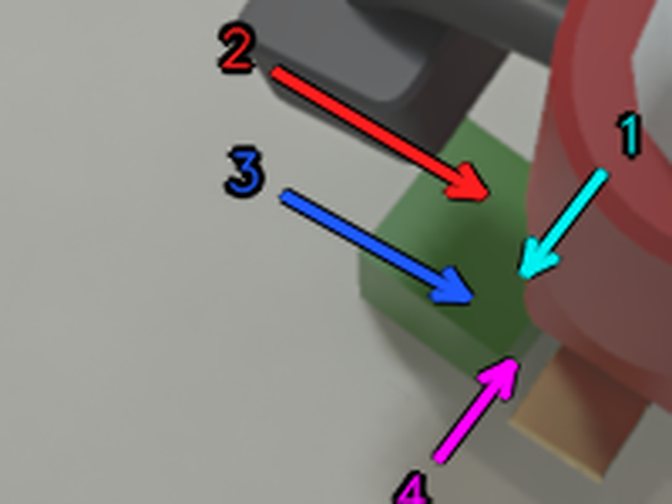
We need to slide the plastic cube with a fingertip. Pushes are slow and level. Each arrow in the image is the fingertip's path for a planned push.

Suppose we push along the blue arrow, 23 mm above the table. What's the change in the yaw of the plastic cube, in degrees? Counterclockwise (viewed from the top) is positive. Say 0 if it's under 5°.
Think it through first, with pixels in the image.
The push goes from (286, 196) to (465, 296).
In the image, it goes mostly right.
The center of mass is at (480, 258).
The push's line passes below the center of mass.
Pushing right, below the center of mass, turns it counterclockwise.
Answer: 33
